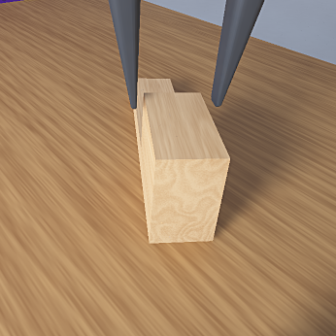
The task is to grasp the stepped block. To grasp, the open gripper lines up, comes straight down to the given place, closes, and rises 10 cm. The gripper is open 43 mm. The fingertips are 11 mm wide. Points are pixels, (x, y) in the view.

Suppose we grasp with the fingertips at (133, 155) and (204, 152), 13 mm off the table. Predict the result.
It's held firmly, and lifts cleanly.
